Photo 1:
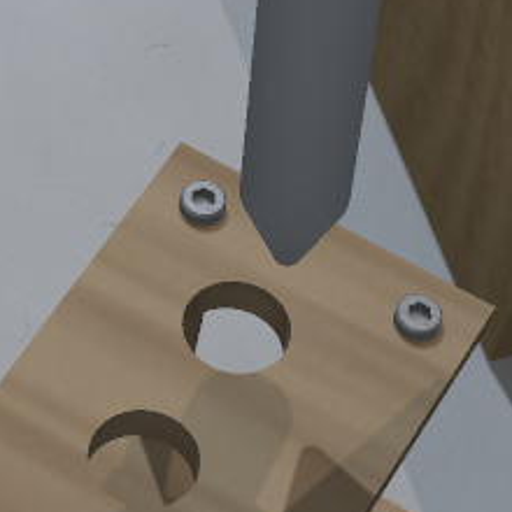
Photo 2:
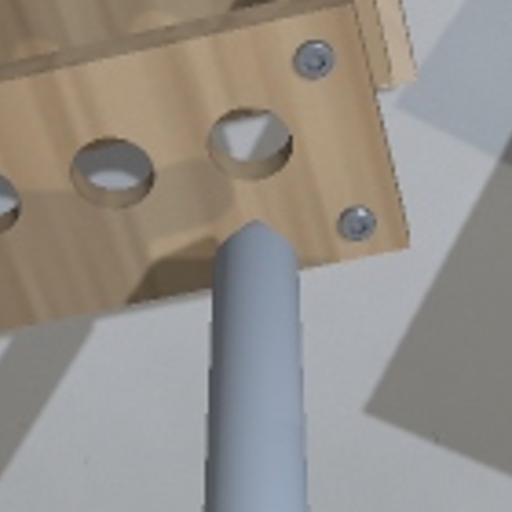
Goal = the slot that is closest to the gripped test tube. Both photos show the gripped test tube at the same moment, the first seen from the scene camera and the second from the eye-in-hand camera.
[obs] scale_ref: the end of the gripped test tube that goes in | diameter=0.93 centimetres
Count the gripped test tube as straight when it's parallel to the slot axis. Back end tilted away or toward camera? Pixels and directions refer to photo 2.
toward
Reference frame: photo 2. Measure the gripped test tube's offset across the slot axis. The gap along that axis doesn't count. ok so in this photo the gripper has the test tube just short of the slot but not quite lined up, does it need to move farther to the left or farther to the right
farther to the left
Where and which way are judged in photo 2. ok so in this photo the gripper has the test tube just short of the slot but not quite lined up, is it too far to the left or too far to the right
too far to the right
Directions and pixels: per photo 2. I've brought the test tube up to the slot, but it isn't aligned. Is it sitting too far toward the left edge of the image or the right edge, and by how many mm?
The right edge, 0.8 mm
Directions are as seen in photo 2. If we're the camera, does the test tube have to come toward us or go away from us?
toward us
